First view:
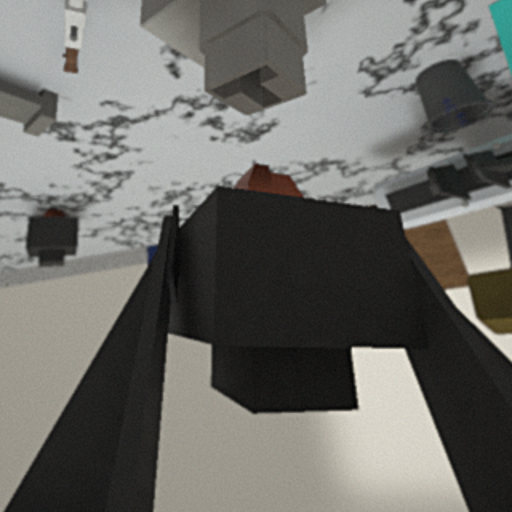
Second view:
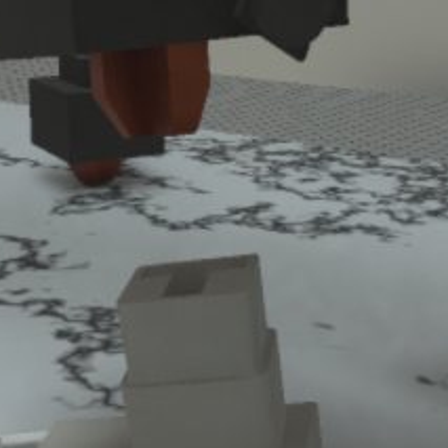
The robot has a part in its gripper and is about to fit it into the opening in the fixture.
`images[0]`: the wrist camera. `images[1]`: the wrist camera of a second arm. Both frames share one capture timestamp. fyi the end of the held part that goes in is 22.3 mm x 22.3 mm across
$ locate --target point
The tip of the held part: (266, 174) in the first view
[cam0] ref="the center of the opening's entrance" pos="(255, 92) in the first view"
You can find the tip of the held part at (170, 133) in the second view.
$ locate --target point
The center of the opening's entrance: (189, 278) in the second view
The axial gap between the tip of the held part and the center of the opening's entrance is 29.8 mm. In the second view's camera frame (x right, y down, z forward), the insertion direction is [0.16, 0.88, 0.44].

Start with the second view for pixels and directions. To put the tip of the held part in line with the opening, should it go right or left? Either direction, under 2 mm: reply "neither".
neither
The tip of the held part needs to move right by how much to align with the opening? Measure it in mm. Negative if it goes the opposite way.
-0.2
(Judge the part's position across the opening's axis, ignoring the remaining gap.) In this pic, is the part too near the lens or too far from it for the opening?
Too near
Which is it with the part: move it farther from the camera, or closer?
Move it farther from the camera, 2.8 mm.
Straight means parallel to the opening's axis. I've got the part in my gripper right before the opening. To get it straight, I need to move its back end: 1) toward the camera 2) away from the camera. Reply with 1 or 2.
1
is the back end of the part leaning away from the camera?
yes
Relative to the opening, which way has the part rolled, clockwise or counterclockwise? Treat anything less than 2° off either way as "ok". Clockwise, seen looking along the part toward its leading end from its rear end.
counterclockwise
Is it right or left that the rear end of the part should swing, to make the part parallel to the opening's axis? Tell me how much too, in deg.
left, 3.4°
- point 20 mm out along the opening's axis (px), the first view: (258, 144)
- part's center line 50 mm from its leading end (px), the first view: (274, 348)
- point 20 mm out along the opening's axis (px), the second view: (175, 181)
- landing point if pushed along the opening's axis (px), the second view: (191, 281)
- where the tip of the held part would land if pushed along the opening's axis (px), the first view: (261, 94)
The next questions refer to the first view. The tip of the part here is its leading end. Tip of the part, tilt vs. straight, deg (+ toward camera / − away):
-6.1°
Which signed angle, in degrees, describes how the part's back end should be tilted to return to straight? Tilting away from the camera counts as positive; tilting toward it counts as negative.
+6.1°
